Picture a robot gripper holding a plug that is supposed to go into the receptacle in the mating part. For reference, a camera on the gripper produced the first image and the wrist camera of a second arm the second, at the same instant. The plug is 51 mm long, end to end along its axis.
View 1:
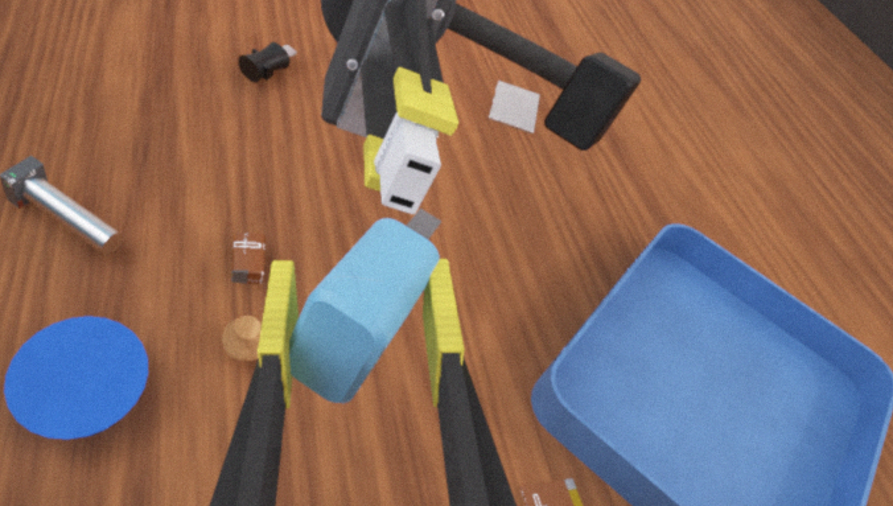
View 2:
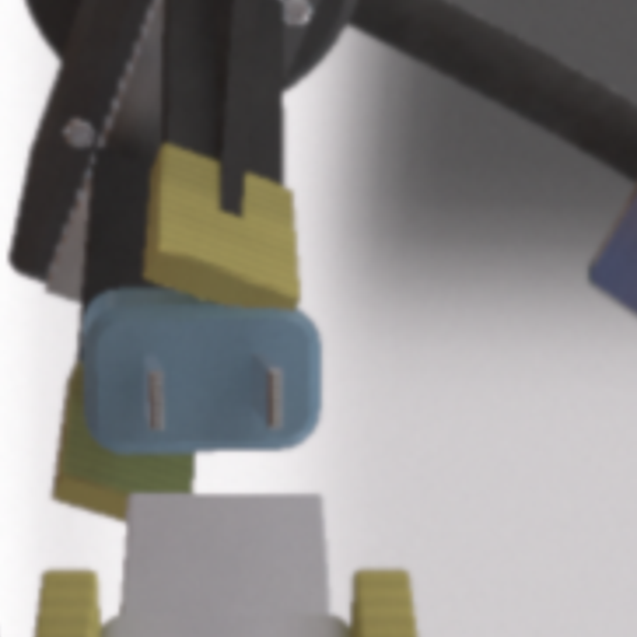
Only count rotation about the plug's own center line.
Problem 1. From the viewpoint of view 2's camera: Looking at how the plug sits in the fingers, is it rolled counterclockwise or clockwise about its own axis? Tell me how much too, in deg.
22 degrees counterclockwise
